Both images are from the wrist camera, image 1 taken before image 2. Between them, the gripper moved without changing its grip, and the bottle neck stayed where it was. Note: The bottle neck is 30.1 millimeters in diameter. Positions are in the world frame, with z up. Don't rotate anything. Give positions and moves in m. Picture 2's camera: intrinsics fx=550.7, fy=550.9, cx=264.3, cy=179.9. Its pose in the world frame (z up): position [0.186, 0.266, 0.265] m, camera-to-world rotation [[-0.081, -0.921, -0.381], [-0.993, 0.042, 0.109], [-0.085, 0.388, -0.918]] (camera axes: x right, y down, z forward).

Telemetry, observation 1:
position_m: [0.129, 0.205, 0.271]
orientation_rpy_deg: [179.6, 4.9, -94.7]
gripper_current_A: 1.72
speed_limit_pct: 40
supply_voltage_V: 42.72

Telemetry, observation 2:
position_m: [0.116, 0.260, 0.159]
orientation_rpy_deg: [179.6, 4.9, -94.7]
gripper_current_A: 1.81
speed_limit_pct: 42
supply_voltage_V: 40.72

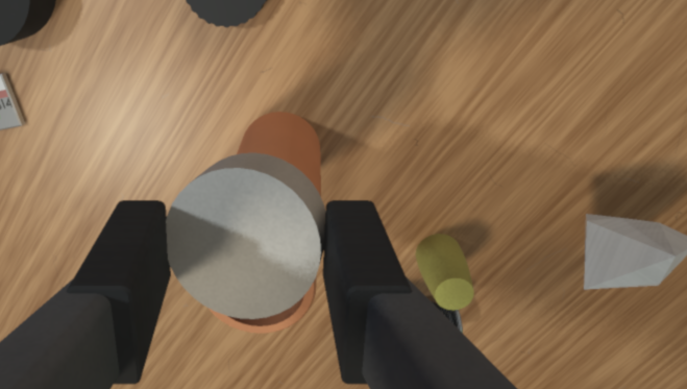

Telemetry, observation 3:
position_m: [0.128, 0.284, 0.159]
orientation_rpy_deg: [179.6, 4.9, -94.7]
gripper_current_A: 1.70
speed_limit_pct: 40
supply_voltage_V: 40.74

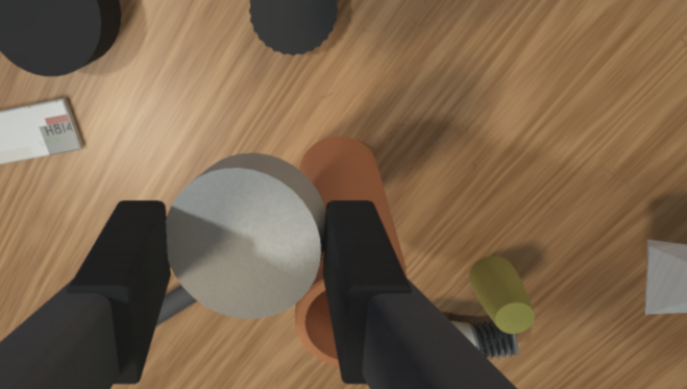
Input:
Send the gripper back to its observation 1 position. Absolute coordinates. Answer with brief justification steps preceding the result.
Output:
Now at [0.128, 0.284, 0.159]
Move by [0.001, -0.079, 0.112]
x: 0.128 + 0.001 = 0.129
y: 0.284 - 0.079 = 0.205
z: 0.159 + 0.112 = 0.271
Answer: [0.129, 0.205, 0.271]
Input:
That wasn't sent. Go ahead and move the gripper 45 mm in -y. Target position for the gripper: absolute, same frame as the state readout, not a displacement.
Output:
[0.128, 0.239, 0.159]
